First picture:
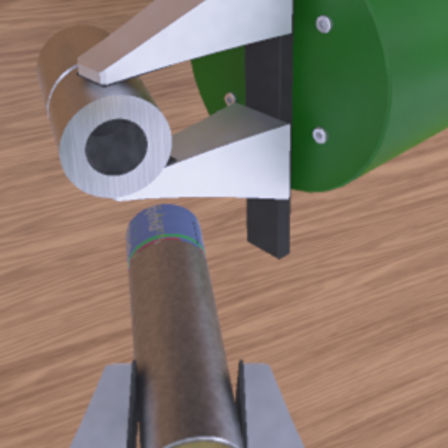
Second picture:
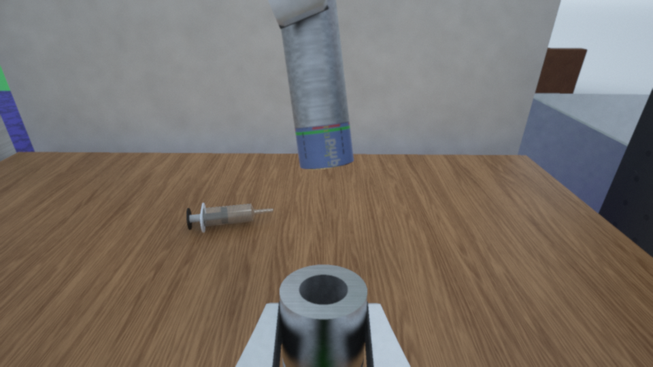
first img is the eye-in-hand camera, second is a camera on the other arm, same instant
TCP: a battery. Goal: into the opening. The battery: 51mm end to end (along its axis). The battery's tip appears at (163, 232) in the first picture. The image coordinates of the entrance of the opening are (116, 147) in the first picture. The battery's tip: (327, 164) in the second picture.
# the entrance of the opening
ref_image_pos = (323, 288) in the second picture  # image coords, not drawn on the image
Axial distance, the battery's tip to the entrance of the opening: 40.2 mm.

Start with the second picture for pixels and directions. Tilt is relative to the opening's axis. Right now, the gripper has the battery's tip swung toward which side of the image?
Right

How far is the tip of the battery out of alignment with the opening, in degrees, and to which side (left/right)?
7 degrees, right

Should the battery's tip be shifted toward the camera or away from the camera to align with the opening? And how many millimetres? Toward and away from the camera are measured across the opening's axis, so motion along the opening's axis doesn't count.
Away, 1.5 mm

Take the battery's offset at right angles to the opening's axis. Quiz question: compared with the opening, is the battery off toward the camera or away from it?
Toward it

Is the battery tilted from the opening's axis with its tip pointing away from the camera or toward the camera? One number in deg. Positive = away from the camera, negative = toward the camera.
-9

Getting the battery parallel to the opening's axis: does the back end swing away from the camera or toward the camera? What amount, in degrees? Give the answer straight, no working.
Toward, 9 degrees
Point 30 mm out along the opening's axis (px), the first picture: (144, 210)
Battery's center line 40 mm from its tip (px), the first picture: (186, 410)
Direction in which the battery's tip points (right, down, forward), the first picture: [-0.14, -0.50, 0.85]
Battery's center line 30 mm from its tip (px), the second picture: (312, 46)
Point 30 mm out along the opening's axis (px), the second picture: (323, 198)
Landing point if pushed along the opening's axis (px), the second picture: (326, 291)
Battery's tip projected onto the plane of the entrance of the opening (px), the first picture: (122, 143)
